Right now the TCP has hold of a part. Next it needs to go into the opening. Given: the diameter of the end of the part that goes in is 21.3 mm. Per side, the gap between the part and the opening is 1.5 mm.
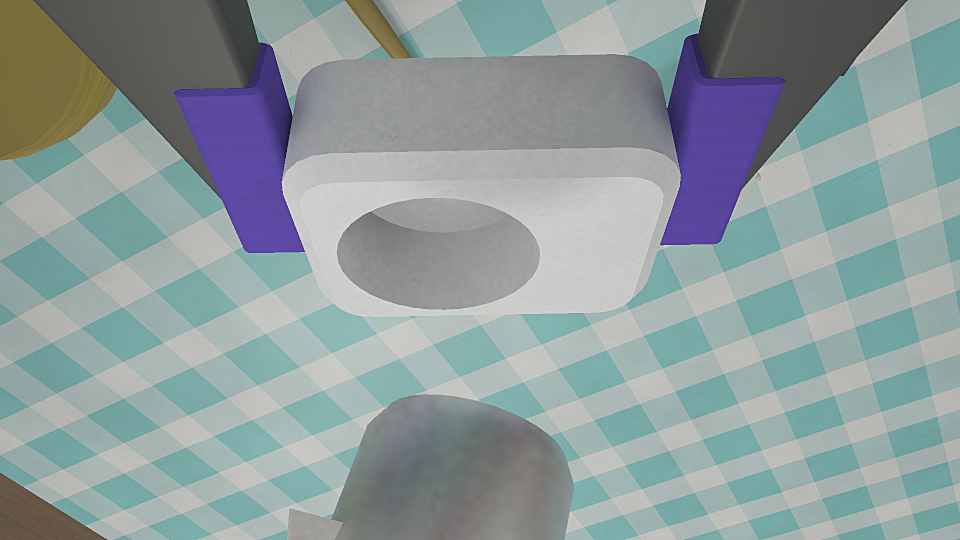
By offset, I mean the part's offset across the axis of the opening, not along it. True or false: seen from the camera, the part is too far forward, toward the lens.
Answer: True

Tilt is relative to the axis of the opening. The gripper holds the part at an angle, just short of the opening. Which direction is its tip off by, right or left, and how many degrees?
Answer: Right, 16 degrees

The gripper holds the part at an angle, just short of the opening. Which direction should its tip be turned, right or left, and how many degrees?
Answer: Left, 16 degrees

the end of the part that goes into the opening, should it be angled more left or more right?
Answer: left

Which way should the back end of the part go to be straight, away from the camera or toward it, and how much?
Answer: Away from the camera, 4 degrees.

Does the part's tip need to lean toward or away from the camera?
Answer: It needs to lean toward the camera.

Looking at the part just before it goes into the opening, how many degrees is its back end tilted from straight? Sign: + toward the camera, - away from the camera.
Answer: +4°

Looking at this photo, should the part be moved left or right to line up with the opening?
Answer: It should be moved left.

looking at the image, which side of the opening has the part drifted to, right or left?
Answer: right
